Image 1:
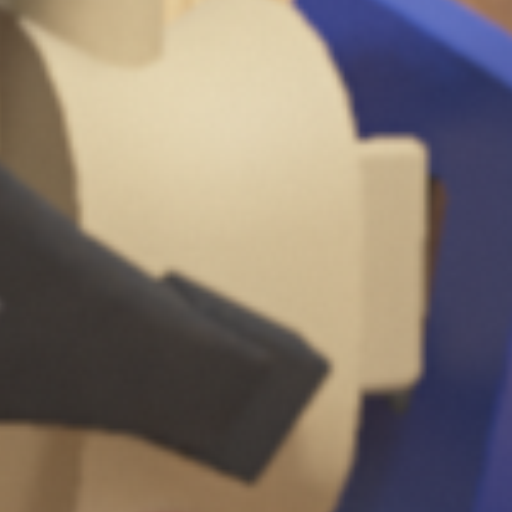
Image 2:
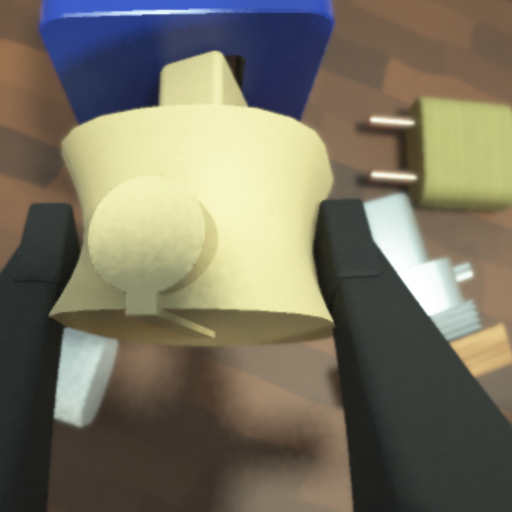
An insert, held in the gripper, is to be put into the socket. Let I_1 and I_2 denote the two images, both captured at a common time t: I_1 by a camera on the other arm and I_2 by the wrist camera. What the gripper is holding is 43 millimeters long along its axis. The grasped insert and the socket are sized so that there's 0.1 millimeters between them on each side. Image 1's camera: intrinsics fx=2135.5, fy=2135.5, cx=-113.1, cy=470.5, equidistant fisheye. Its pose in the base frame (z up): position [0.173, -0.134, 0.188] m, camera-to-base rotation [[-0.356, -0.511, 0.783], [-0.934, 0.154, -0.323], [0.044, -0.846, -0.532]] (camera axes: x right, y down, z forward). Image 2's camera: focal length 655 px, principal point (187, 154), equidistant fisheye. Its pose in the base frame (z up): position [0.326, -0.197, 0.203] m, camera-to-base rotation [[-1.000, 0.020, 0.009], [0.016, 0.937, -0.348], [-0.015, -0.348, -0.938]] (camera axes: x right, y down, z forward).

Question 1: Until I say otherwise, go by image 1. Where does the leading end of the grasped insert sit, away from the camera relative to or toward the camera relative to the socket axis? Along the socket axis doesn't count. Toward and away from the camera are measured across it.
toward
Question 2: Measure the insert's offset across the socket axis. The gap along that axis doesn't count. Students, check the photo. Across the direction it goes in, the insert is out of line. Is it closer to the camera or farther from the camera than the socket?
Closer
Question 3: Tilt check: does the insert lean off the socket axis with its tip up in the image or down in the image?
down
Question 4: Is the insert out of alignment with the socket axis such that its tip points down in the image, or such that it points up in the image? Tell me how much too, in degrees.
2° down
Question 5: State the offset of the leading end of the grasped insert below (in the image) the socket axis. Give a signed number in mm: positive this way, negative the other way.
-2
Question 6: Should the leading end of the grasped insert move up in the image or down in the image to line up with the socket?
down
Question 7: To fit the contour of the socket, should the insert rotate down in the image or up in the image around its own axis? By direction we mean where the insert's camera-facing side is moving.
down
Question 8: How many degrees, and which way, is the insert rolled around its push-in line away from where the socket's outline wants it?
16° counterclockwise.
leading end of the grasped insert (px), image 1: (392, 256)
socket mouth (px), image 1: (392, 277)
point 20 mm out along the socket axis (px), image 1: (213, 302)
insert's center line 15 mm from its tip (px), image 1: (256, 268)
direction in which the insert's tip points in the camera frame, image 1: [0.95, -0.12, 0.30]
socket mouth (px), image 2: (205, 90)
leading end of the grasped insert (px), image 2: (206, 86)
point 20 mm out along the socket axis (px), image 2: (208, 198)
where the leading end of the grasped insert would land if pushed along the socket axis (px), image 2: (206, 83)
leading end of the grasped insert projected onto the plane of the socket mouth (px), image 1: (396, 255)
